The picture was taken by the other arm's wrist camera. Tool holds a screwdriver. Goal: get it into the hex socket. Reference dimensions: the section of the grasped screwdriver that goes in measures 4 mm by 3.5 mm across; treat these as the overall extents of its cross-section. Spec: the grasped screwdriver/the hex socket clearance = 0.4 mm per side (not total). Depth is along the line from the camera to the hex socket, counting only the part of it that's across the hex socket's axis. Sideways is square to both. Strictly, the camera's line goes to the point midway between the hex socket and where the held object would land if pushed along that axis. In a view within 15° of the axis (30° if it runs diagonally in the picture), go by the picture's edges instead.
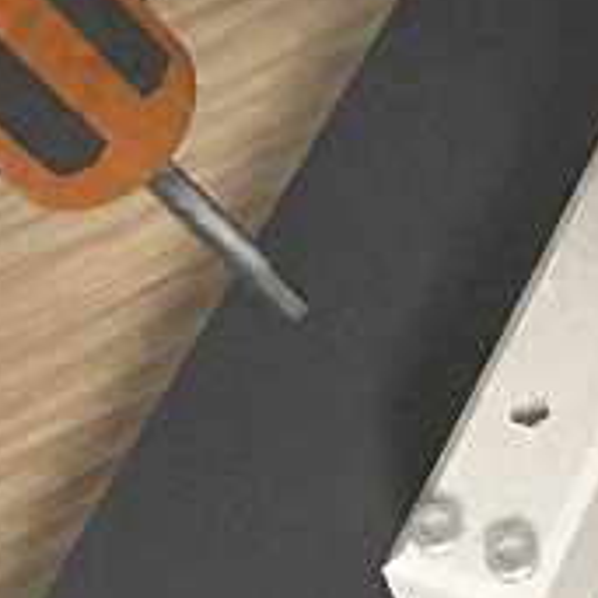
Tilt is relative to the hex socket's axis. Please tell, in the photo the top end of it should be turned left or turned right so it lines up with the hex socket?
right
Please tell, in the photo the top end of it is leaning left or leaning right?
left
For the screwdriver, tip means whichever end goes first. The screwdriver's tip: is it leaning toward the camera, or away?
away
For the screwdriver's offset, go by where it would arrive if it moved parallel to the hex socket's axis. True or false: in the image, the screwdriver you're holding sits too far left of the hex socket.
True
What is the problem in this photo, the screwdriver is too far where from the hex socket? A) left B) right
A
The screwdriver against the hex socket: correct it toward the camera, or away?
toward the camera
